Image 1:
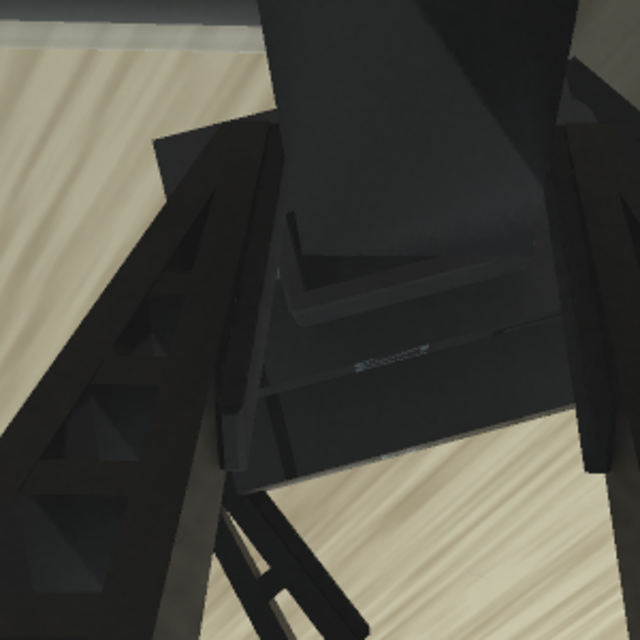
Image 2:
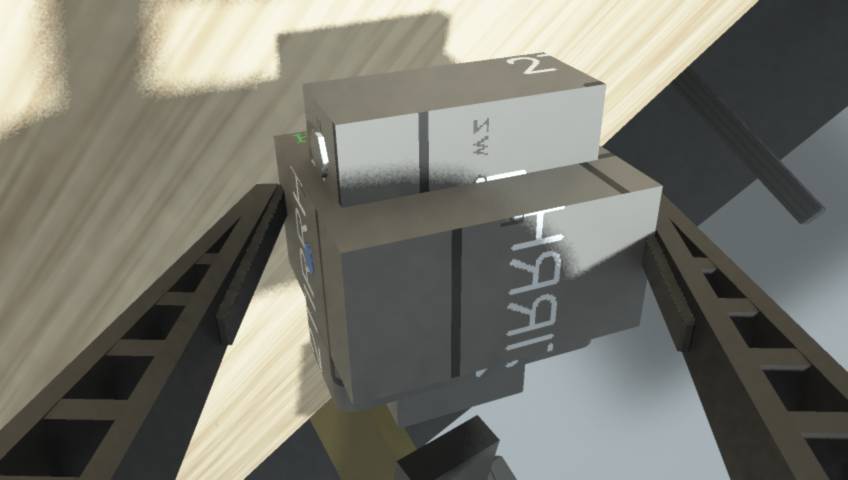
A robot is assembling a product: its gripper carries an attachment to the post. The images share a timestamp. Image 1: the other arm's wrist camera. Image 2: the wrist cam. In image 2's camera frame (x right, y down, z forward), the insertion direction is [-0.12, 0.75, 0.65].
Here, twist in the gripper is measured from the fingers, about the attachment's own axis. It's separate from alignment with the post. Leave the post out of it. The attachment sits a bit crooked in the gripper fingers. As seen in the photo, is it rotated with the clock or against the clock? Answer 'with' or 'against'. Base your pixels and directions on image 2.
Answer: against

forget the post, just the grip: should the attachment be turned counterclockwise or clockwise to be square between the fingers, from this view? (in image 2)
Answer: clockwise

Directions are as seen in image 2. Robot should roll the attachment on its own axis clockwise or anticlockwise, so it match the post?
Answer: anticlockwise

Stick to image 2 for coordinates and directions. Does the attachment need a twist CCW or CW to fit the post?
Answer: It needs a 15° twist CCW.

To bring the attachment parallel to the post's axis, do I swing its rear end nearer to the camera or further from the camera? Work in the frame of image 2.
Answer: Nearer

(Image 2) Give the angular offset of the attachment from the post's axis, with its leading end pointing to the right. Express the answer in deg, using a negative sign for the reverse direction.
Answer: 9

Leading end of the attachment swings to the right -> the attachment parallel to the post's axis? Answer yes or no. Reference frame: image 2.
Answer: No

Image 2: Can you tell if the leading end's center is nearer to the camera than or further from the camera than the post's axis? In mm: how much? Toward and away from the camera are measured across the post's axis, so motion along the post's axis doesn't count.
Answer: Further, 4.1 mm

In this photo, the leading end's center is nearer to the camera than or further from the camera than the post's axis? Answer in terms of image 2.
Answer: Further

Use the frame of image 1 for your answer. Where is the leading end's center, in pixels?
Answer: (399, 225)

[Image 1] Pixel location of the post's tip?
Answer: (416, 219)

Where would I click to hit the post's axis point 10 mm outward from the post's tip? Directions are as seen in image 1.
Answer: (416, 262)

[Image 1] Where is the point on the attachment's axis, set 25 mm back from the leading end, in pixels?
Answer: (400, 264)

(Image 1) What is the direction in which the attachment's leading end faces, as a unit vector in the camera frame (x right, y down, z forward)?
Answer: [0.00, -0.18, -0.98]

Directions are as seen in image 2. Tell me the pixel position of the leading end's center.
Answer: (450, 390)

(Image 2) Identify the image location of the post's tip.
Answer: (449, 450)

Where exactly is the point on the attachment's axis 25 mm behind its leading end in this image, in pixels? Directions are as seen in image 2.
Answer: (451, 271)

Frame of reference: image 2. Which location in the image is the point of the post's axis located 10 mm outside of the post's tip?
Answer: (457, 418)

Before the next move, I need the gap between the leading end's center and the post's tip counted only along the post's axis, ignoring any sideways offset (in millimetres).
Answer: 11.9 mm

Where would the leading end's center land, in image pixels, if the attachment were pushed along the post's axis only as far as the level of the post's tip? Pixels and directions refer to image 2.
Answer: (441, 428)

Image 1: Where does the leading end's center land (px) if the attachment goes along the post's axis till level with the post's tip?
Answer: (397, 171)

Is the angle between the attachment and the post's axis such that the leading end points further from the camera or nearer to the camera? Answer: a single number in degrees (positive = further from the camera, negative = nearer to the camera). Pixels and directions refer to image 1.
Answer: -13

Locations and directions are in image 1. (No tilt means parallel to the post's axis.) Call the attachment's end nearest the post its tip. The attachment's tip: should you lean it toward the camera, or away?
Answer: away
